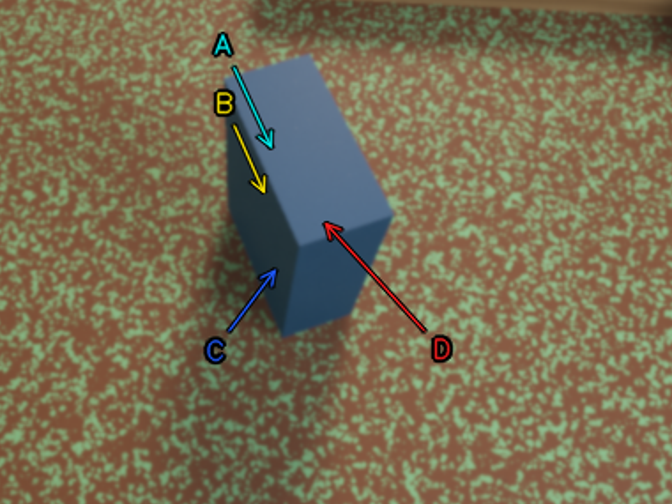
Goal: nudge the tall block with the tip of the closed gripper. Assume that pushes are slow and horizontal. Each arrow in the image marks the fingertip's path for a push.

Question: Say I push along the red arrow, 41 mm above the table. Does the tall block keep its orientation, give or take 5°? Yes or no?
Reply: Yes
